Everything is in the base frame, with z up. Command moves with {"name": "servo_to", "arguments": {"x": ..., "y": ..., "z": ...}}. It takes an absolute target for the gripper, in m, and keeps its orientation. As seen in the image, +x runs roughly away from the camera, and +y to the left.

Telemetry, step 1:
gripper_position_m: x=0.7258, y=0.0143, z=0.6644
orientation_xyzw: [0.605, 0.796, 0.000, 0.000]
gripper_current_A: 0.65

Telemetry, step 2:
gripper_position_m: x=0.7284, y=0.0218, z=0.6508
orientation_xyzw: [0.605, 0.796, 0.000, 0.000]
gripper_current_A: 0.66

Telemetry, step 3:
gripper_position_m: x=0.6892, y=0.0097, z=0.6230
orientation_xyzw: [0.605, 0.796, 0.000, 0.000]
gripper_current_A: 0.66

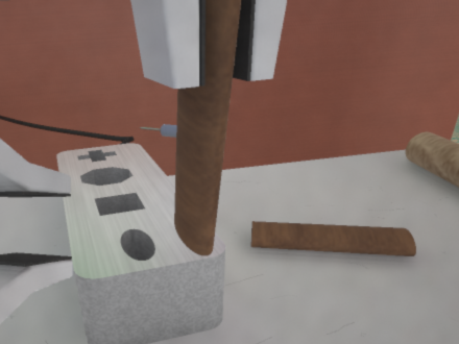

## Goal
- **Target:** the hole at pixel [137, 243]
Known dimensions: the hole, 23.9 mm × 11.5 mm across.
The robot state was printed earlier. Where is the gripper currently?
x=0.6892, y=0.0097, z=0.6230
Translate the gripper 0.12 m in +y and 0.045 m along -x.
{"name": "servo_to", "arguments": {"x": 0.6442, "y": 0.1297, "z": 0.6230}}
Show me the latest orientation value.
[0.605, 0.796, 0.000, 0.000]
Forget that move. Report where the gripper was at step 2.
x=0.7284, y=0.0218, z=0.6508
